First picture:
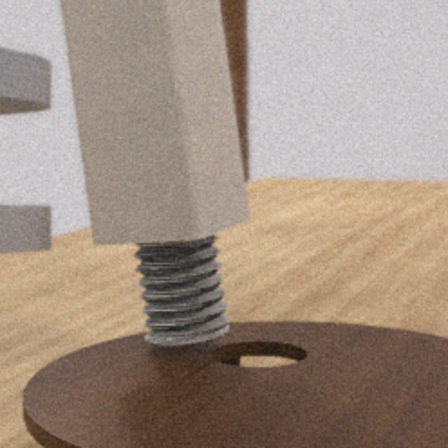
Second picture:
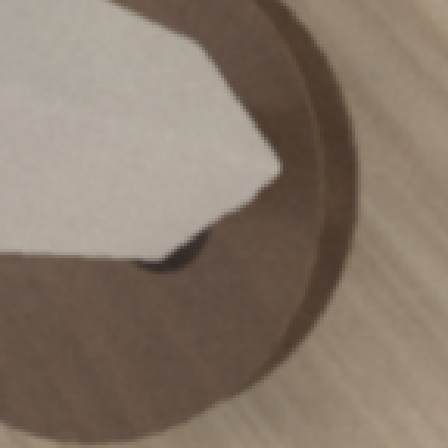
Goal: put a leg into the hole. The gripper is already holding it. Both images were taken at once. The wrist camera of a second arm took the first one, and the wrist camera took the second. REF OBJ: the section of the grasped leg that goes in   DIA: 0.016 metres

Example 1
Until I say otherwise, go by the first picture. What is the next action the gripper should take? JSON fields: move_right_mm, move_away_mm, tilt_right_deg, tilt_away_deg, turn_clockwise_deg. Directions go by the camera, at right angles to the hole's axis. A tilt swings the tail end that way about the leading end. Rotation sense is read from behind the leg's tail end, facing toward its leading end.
{"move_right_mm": 12.6, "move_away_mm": -5.1, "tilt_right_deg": 7, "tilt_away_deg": 0, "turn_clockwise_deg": 0}
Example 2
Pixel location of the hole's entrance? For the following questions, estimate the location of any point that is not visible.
x=258, y=353
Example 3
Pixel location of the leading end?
x=188, y=336
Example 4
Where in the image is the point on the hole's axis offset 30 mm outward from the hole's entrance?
x=256, y=186
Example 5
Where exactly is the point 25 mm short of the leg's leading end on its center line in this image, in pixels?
x=169, y=202
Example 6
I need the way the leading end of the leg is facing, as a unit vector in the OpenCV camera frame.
[0.13, 0.98, 0.11]
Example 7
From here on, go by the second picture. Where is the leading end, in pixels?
x=217, y=162
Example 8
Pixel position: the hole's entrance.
x=159, y=216
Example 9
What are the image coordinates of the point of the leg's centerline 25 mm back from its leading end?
x=159, y=147
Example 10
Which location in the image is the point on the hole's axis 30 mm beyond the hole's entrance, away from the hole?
x=67, y=230
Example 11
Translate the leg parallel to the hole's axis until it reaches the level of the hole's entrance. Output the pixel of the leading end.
x=222, y=162
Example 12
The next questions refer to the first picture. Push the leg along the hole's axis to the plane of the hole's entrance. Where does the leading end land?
x=188, y=347
